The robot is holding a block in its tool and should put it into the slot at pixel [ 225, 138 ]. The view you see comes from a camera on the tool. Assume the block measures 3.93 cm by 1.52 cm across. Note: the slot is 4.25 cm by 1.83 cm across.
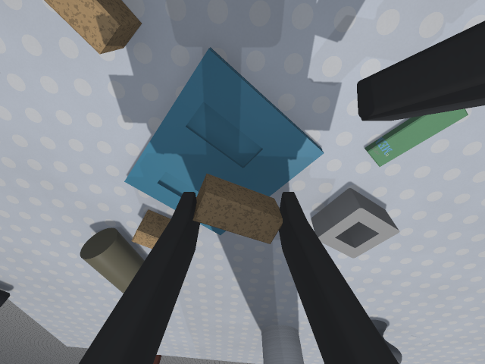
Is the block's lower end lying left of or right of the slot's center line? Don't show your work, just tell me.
Right

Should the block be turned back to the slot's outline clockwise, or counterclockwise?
clockwise

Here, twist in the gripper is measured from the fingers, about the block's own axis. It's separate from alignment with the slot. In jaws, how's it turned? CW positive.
+25°

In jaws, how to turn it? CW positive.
-25°

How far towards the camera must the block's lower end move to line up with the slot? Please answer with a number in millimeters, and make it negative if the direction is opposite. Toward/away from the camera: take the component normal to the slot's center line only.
20.7

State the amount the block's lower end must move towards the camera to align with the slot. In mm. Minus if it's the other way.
20.7

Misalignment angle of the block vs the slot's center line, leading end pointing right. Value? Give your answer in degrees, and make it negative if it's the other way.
-7

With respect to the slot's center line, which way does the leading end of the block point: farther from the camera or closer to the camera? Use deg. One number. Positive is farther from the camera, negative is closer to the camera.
15

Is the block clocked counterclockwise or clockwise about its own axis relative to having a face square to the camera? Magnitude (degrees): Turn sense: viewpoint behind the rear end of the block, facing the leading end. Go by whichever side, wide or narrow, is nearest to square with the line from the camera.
Clockwise, 34 degrees
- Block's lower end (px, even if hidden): (235, 197)
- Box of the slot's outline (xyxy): [185, 101, 263, 168]
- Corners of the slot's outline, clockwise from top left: (203, 101), (263, 149), (243, 168), (185, 126)
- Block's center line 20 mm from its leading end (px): (239, 218)
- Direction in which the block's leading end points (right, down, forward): [-0.10, -0.40, 0.91]
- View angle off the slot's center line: 27 degrees
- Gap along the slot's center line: 25.8 mm
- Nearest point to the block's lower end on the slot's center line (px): (219, 162)
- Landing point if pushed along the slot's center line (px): (238, 170)
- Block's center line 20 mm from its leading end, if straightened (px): (232, 225)
